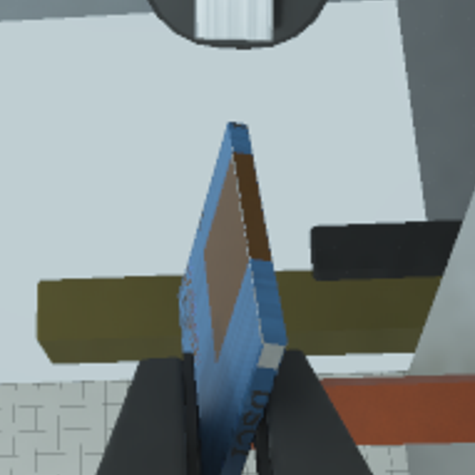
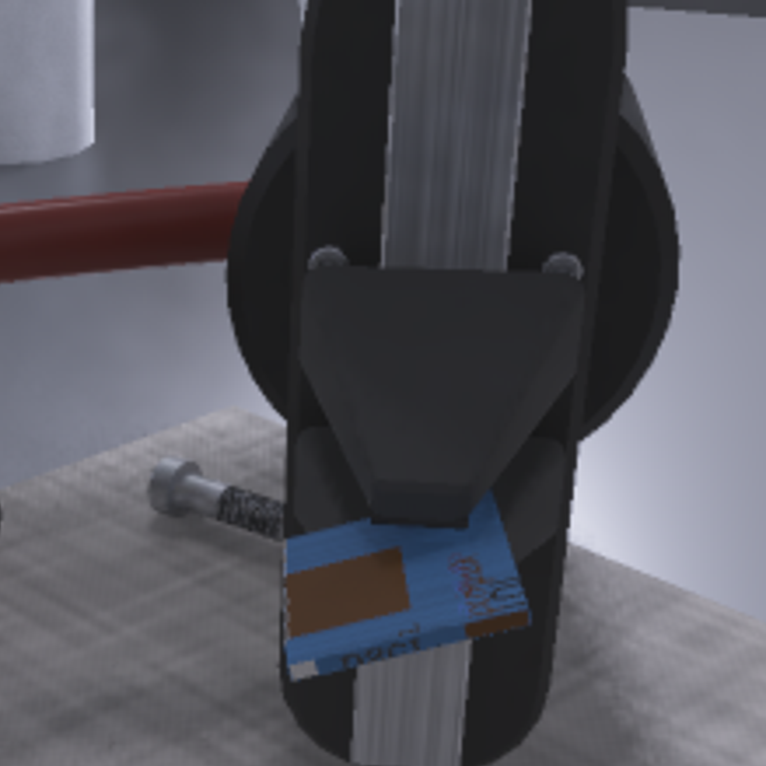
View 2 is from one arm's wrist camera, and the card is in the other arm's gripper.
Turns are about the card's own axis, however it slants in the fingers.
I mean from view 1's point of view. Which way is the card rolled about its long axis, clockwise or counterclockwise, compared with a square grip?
clockwise
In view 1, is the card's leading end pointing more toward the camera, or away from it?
away
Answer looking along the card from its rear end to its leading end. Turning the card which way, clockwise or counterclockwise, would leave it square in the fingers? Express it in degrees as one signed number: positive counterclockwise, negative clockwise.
17
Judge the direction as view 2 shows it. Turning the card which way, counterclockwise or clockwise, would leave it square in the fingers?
clockwise
